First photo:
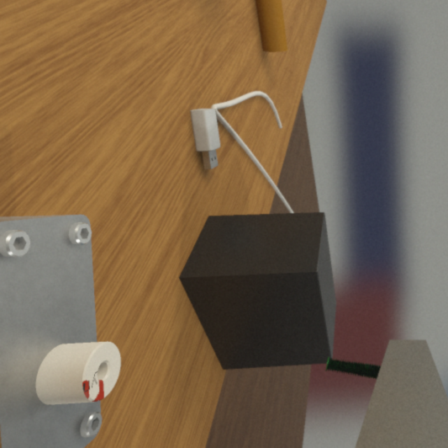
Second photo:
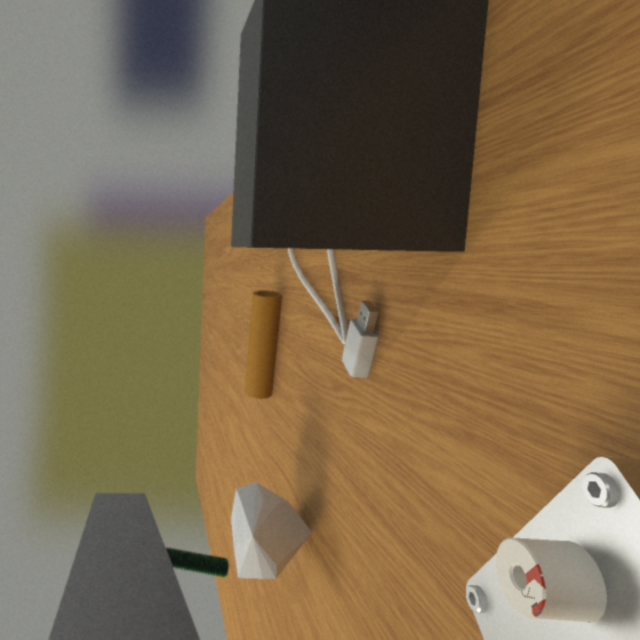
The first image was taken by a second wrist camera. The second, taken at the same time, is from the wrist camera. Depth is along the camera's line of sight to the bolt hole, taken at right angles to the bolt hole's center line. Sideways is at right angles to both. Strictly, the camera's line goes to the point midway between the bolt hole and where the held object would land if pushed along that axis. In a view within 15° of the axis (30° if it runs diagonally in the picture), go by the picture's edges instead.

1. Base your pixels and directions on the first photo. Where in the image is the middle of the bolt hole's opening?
(104, 370)
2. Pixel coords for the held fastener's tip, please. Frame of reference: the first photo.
(326, 364)
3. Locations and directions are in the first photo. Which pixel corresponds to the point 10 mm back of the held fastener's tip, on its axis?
(362, 369)
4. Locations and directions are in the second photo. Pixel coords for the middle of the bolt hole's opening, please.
(517, 576)
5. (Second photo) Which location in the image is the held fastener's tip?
(226, 567)
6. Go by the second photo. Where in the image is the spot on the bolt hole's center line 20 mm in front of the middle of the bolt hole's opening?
(418, 570)
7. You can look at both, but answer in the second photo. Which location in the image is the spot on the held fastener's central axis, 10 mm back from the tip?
(180, 559)
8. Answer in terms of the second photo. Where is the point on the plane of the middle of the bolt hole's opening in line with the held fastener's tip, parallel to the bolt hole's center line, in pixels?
(525, 587)
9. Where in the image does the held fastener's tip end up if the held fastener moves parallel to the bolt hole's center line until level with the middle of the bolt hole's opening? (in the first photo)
(98, 377)
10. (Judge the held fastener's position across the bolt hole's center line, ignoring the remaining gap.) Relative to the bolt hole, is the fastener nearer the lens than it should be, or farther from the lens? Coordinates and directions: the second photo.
Nearer
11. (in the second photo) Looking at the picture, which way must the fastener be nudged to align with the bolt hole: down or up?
Up
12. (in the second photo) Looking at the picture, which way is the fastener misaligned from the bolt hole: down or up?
Down
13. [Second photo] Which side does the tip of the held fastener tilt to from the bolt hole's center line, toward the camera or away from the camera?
Away
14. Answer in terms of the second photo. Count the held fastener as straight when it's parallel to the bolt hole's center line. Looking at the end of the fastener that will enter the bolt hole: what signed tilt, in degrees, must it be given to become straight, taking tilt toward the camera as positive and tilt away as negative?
12°
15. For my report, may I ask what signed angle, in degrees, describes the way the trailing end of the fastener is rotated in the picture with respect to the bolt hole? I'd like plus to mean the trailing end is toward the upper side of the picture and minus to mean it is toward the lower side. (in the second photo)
+6°
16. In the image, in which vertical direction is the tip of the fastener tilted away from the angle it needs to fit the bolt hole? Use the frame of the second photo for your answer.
Down
